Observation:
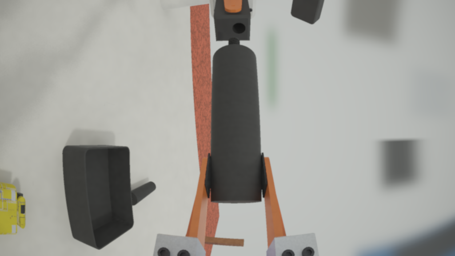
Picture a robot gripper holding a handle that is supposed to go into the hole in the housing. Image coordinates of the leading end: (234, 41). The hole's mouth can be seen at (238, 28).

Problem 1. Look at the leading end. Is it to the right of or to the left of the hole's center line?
left
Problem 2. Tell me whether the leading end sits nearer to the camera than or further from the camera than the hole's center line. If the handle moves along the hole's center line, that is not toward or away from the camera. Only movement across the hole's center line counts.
further
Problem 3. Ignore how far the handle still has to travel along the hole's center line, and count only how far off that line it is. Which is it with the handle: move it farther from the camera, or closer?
Move it closer to the camera, 5.9 mm.
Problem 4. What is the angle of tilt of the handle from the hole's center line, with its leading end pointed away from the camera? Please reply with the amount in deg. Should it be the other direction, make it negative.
-5
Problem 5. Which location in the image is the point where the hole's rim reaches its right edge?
(245, 28)
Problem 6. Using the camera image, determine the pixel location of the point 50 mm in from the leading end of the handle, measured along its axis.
(235, 87)
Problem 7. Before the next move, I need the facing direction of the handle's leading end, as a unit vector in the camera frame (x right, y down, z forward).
[0.01, -0.91, 0.42]
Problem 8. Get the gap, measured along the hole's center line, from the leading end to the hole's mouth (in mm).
11.6 mm
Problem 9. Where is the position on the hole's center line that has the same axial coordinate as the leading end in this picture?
(239, 35)
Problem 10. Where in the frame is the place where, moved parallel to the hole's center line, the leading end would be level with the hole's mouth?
(233, 34)
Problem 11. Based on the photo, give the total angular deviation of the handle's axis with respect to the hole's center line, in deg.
5°
